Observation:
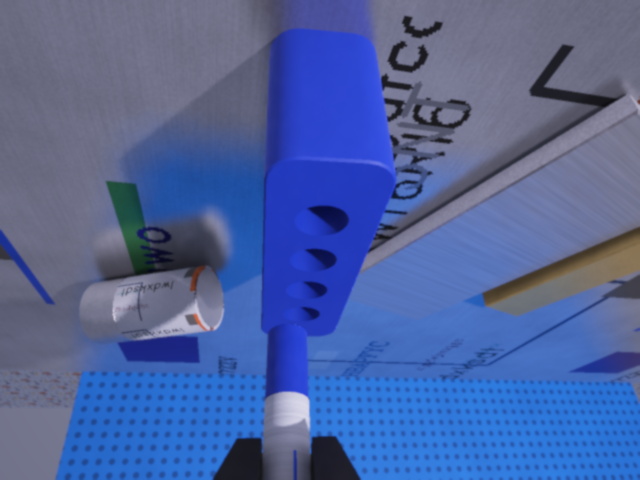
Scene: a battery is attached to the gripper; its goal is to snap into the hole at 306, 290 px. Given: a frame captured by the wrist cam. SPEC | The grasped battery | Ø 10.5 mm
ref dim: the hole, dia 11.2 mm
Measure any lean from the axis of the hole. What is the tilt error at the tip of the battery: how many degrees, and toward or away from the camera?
11.3° away from the camera
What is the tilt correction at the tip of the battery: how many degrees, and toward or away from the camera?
11.3° toward the camera
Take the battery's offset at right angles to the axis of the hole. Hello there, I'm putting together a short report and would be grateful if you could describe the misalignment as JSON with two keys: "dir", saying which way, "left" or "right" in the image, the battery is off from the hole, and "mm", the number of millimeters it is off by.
{"dir": "left", "mm": 5.3}
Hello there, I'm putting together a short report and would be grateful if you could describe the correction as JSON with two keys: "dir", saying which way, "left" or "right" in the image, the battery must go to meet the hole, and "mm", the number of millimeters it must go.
{"dir": "right", "mm": 5.3}
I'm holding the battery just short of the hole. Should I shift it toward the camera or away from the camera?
I should shift it toward the camera.
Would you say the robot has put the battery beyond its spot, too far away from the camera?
Yes
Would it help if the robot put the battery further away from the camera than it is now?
No
